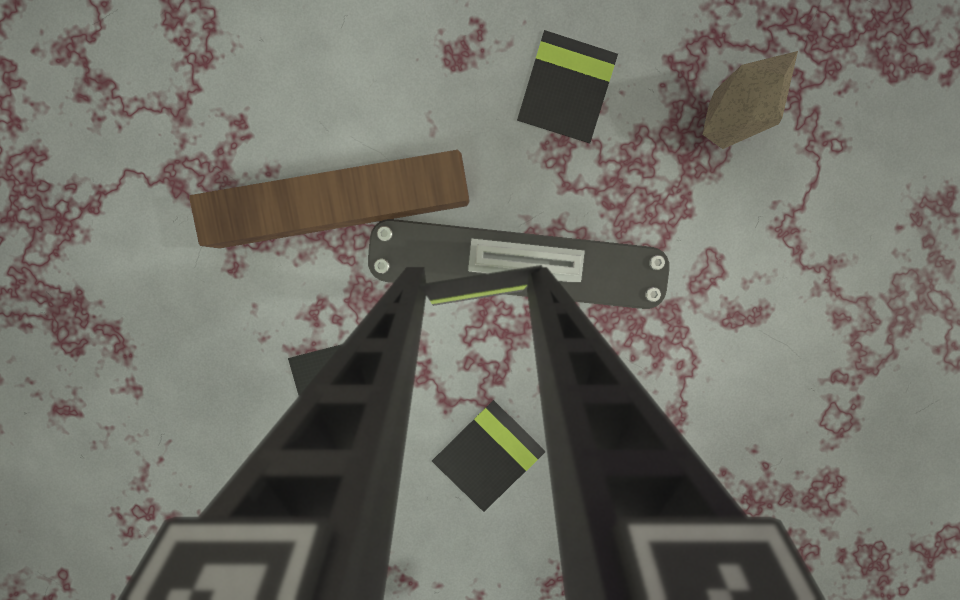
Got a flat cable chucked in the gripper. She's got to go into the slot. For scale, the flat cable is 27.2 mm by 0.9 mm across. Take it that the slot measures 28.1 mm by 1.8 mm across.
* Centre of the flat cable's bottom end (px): [477, 297]
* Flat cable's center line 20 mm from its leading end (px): [479, 285]
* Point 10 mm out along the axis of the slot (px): [533, 257]
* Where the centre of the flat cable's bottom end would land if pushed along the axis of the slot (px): [477, 296]
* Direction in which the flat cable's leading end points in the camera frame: [-0.03, 0.14, 0.99]
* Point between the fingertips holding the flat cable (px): [476, 279]

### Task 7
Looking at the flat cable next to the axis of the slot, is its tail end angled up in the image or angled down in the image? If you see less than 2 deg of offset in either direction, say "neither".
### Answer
Up

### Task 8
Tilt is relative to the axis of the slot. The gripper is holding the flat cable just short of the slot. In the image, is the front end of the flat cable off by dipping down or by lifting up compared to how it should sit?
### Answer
down
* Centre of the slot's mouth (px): [528, 259]
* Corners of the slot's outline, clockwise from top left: [483, 251], [574, 261], [573, 267], [482, 257]

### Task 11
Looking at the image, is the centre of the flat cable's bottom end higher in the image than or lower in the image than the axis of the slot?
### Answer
Lower

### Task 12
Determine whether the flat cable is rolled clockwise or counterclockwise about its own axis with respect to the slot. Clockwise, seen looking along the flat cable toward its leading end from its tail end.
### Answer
Counterclockwise

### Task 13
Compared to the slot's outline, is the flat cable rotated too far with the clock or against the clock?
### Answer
against

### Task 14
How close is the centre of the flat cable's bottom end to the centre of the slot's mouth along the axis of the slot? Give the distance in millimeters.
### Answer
Unclear when looking along the axis: roughly 0 to 5 mm. A side view would settle it.

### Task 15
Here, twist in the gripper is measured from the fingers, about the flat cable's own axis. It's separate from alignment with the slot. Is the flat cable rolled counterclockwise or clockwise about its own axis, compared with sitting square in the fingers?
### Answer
Counterclockwise
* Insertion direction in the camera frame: [-0.01, -0.05, 1.00]
